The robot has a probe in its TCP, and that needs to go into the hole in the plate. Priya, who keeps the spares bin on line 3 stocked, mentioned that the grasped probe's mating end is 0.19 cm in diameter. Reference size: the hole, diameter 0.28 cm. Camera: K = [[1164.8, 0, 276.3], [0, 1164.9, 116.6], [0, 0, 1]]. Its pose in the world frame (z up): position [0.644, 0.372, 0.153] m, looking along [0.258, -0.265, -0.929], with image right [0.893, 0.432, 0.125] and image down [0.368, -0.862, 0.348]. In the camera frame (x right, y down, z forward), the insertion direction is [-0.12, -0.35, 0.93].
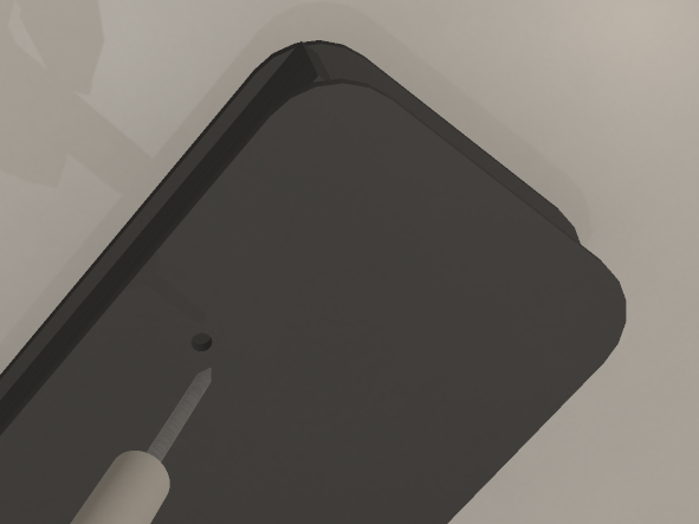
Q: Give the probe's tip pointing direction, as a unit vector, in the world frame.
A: [0.36, 0.07, -0.93]

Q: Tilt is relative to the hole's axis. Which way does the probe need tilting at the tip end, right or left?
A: Left

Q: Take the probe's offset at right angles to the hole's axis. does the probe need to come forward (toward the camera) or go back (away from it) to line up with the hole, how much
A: back, 0.9 mm

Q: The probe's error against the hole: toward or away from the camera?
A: Toward

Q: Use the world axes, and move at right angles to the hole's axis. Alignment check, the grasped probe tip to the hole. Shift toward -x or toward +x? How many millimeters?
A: 0.1 mm -x

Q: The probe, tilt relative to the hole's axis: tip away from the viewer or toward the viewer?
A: Away

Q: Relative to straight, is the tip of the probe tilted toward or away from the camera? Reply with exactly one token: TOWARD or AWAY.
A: AWAY

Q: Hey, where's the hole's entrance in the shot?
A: [201, 342]

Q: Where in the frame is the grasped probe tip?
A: [210, 368]

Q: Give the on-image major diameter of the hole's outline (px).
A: 21

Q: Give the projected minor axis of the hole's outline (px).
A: 18

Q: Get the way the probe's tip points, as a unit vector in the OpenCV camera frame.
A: [0.24, -0.25, 0.94]

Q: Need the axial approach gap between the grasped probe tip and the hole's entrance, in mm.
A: 7.9

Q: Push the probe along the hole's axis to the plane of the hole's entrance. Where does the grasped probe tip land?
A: [206, 335]
